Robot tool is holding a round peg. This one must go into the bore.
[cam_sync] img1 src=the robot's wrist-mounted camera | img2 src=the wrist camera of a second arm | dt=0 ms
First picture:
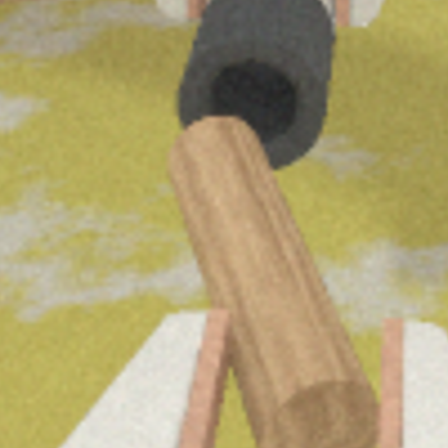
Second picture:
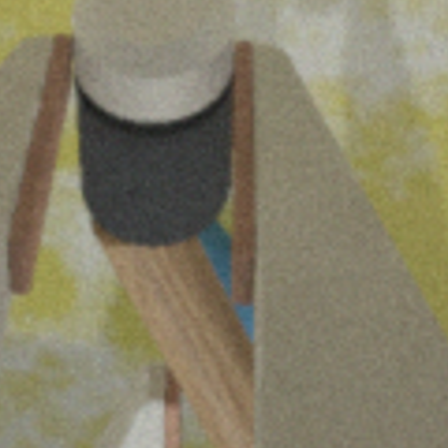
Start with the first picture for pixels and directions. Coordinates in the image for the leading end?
(213, 158)
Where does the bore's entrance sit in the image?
(251, 107)
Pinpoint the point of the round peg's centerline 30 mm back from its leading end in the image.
(295, 368)
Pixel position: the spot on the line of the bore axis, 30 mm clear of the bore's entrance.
(206, 307)
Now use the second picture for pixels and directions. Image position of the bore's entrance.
(156, 175)
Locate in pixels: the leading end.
(130, 205)
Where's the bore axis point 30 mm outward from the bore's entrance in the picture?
(158, 361)
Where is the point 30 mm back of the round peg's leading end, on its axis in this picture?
(225, 381)
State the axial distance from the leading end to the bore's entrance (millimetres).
6.8 mm
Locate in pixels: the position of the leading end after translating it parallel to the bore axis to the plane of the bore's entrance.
(129, 160)
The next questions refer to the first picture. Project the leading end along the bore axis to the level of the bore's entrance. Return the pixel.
(223, 120)
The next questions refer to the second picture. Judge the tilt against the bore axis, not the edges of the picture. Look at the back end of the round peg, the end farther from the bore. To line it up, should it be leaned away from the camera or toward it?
Away
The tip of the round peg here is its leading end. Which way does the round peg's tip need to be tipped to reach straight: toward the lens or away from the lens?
Toward the lens, by 3.2°.
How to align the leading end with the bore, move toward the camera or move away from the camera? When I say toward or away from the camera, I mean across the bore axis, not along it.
toward
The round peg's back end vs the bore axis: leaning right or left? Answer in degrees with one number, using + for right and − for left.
20.2
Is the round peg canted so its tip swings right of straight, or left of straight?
Left
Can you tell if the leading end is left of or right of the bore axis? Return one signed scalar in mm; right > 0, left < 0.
-2.7
